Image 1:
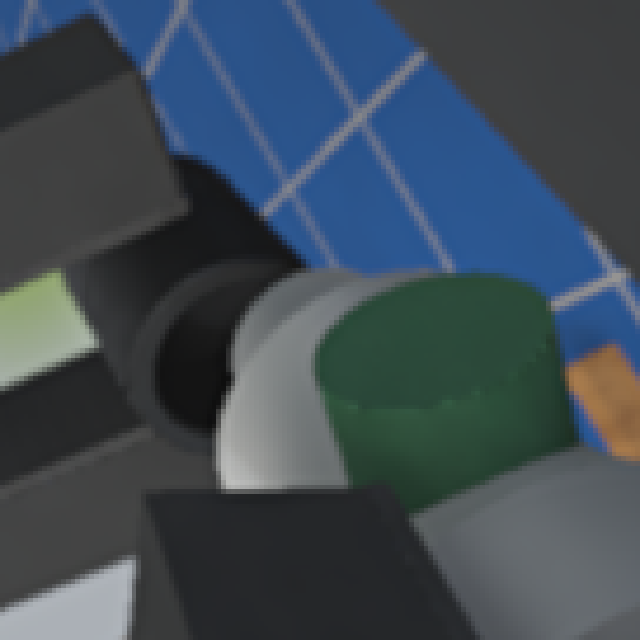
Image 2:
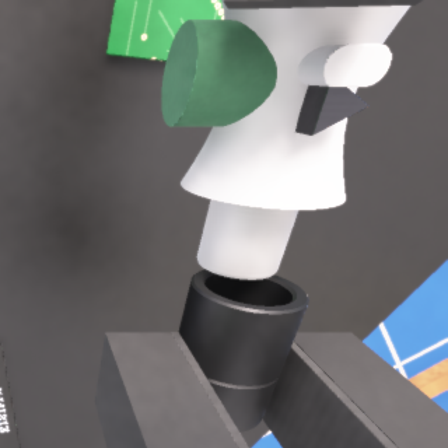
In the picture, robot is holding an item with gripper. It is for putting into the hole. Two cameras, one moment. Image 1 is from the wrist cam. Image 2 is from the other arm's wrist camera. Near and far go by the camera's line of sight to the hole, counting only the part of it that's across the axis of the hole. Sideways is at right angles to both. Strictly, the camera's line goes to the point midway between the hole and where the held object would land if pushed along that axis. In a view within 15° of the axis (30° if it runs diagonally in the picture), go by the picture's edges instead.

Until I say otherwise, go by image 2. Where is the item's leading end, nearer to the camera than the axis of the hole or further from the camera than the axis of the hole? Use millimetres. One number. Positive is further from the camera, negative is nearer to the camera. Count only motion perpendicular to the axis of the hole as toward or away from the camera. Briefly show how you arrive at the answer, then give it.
Image 2: tip at (235, 265), hole at (248, 286)
Image 1: tip at (310, 340), hole at (239, 362)
Let g be the gap along the axis, d the offset away from image 2's camera, and s the offset to the right in image 2
s ≈ -3.1 mm
In image 2 it looks 3.4 mm out along the axis: 0.93 g + 0.37 d + 0.01 s = 3.4
In image 1 it looks 5.7 mm across the axis (right is positive): 0.72 d - 0.7 s = 5.7
Solving: g = 1.7 mm, d = 4.9 mm
Answer: 4.9
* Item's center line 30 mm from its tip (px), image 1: (478, 537)
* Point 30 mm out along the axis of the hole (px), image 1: (385, 559)
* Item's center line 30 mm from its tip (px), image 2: (289, 81)
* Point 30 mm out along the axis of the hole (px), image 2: (308, 96)
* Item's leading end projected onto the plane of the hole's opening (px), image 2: (232, 273)
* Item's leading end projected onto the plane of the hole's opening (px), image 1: (303, 332)
